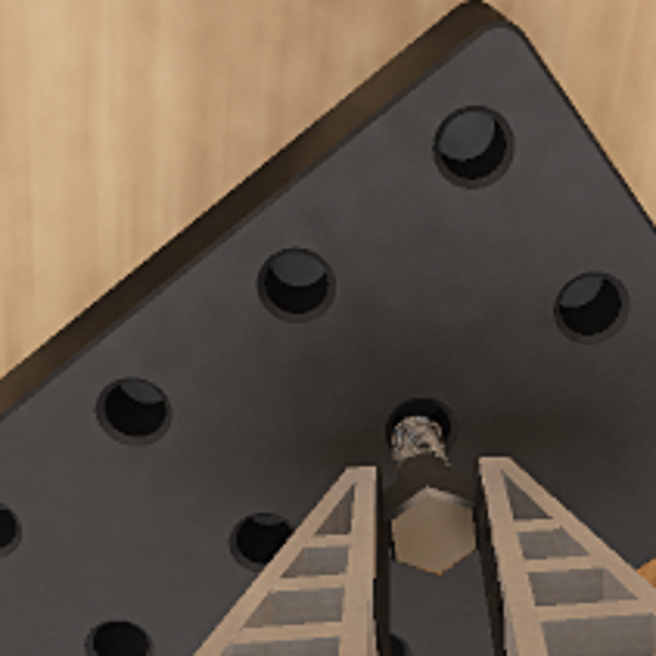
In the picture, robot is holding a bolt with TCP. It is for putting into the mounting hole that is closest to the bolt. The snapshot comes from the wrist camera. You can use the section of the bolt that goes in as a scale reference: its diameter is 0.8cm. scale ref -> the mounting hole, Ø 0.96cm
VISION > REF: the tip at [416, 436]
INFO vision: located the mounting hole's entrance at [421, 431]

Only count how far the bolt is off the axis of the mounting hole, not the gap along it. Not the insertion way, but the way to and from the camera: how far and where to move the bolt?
1 mm farther from the camera

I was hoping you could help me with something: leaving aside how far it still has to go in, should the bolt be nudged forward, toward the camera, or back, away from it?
back

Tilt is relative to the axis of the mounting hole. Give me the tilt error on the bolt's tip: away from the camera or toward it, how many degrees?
Toward the camera, 2°
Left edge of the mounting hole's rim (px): [392, 435]
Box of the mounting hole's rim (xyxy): [391, 403, 451, 457]
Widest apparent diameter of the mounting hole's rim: 60 px
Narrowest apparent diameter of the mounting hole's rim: 53 px
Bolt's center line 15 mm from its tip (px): [425, 486]
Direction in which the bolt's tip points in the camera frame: [-0.08, -0.48, 0.87]
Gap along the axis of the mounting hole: 5 mm
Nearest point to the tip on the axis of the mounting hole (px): [423, 444]
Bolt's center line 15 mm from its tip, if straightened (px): [424, 482]
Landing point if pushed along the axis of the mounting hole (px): [414, 423]
